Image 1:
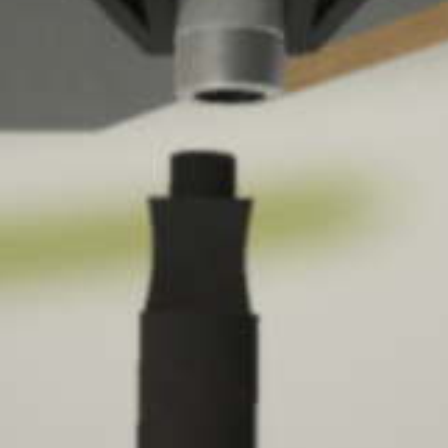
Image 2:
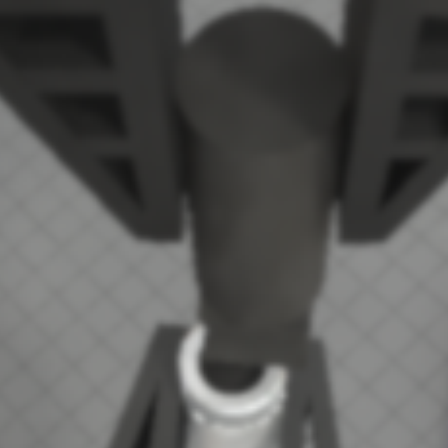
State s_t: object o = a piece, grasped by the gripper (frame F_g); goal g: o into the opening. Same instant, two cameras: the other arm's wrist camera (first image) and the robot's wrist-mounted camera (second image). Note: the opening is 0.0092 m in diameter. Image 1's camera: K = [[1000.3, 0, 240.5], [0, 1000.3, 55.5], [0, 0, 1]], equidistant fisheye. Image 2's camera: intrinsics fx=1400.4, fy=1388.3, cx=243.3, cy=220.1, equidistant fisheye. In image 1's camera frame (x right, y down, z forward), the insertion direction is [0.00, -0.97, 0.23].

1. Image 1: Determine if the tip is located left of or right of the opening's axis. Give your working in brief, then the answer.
Tip at (203, 155), opening at (230, 96)
Gap along the axis ≈ 7.0 mm
Pushed straight in, it lands at (203, 100)
Its miss has a component of 26.5 px left
Scale that way ≈ 7.99 px/mm
Offset = 26.5 / 7.99 = 3.3 mm
Final answer: left
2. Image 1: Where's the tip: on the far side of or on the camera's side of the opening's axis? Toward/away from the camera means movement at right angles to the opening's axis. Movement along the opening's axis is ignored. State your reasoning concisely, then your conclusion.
Image 1: tip at (203, 155), opening at (230, 96)
Image 2: tip at (259, 328), opening at (232, 362)
Let g be the gap along the axis, d the offset away from image 1's camera, and s the offset to the right in image 1
s ≈ -3.3 mm
In image 1 it looks 7.4 mm out along the axis: 0.98 g + 0.19 d = 7.4
In image 2 it looks 4.0 mm out along the axis: 0.35 g + 0.92 d + 0.2 s = 4.0
Solving: g = 7.1 mm, d = 2.4 mm
Final answer: far side
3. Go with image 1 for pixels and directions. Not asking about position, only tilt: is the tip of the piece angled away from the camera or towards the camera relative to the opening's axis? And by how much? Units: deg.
away, 2°
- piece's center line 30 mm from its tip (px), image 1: (197, 397)
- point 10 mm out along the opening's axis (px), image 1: (230, 177)
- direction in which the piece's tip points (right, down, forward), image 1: [0.02, -0.96, 0.26]
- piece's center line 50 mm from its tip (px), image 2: (261, 141)
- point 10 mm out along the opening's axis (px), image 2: (229, 334)
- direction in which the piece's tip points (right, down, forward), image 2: [0.01, 0.41, 0.91]
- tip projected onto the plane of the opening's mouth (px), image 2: (260, 348)
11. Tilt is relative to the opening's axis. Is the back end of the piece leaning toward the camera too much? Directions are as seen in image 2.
Yes
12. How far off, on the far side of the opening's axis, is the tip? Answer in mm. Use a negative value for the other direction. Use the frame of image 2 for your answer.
1.7
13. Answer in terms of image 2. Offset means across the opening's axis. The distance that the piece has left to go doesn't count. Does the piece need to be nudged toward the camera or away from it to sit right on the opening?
Toward it
